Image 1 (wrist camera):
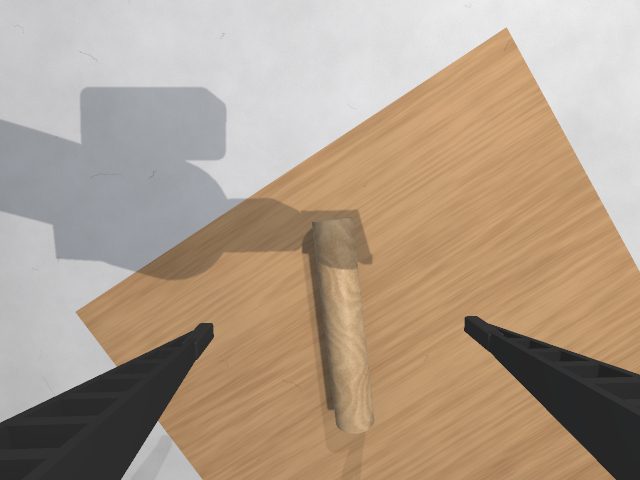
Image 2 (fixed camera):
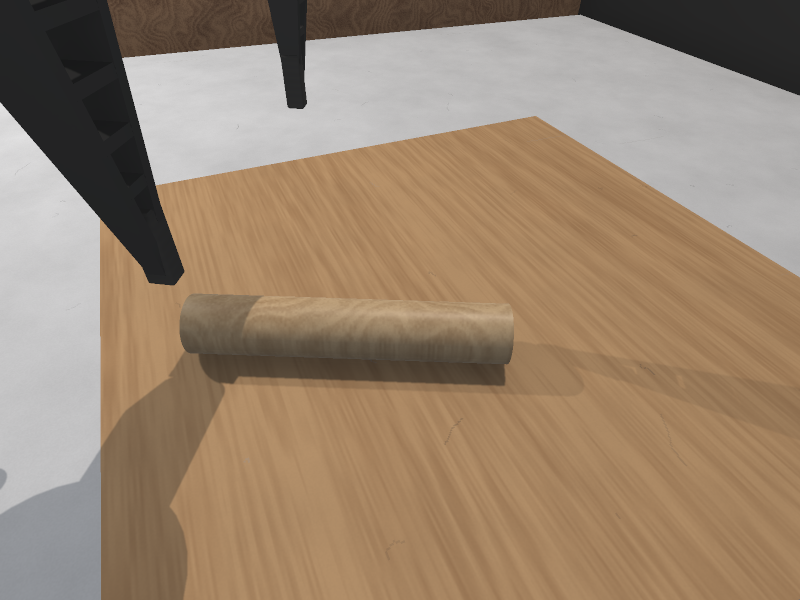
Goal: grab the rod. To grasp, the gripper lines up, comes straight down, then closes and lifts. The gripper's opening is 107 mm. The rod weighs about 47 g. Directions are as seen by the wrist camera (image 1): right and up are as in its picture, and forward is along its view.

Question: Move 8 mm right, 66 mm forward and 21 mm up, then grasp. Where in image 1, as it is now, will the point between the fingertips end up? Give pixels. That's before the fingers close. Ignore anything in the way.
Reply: [346, 265]

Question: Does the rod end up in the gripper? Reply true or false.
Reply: false
